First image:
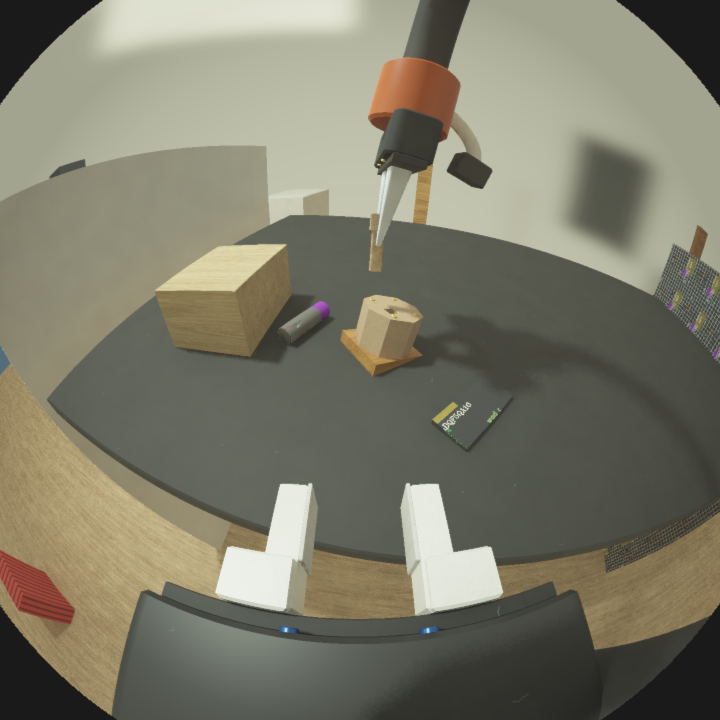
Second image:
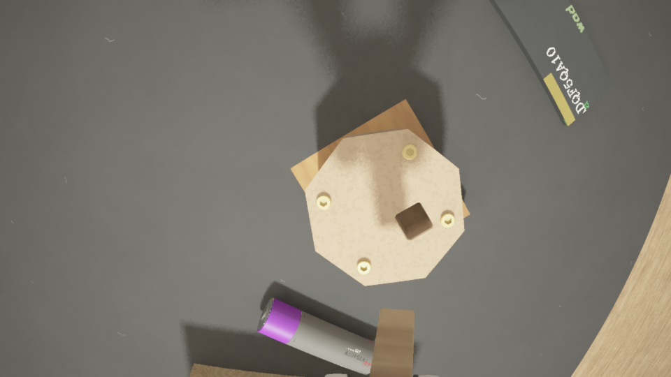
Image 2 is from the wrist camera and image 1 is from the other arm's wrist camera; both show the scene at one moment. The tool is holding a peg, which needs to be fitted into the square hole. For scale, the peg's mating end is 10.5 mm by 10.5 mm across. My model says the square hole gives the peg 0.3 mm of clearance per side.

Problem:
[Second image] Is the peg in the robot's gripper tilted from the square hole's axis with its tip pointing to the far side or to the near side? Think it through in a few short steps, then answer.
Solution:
If it were straight, the peg would be seen about 30° from end-on
It's seen about 38° from end-on
Its rear end leans 38 - 30 = 8° to the far side, so its tip points to the near side
=> Near side
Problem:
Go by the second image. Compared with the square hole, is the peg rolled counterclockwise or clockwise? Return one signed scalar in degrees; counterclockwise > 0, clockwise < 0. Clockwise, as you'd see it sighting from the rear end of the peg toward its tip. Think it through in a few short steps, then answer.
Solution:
Across its tip, its midline runs from [379, 321] to [413, 323]
Matched to the square hole, that would run from [381, 328] to [411, 316]
So it's rolled about 32° clockwise
=> -32
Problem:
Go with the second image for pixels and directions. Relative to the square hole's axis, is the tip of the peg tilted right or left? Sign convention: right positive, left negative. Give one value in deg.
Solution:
9
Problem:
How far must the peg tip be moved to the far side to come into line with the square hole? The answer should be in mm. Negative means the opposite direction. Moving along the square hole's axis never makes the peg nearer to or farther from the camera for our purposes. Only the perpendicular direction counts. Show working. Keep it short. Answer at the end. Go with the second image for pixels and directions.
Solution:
The second image: tip at [396, 322], square hole at [414, 221]
The first image: tip at [375, 270], square hole at [391, 311]
Let g be the gap along the axis, d the offset away from the second image's camera, and s the offset to the right in the second image
s ≈ -14.6 mm
In the second image it looks 26.2 mm out along the axis: 0.27 g + 0.94 d + 0.18 s = 26.2
In the first image it looks 31.9 mm out along the axis: 0.93 g - 0.19 d - 0.31 s = 31.9
Solving: g = 33.7 mm, d = 21.0 mm
=> -21.0
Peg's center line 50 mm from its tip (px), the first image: [379, 217]
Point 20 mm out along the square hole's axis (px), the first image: [397, 292]
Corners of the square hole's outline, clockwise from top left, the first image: [383, 308], [392, 308], [399, 313], [390, 314]
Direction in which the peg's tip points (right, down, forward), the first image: [-0.06, 0.89, 0.45]
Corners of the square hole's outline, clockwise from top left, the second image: [394, 216], [420, 201], [434, 226], [408, 240]
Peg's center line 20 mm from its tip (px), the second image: [391, 367]
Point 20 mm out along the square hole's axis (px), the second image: [421, 236]
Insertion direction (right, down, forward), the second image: [0.08, -0.17, 0.98]
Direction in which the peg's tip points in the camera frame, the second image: [0.19, -0.32, 0.93]
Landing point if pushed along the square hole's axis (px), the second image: [390, 280]
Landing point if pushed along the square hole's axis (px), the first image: [366, 302]
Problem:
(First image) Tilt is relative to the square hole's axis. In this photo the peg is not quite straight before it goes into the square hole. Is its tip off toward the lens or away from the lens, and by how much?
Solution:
Toward the lens, 5°
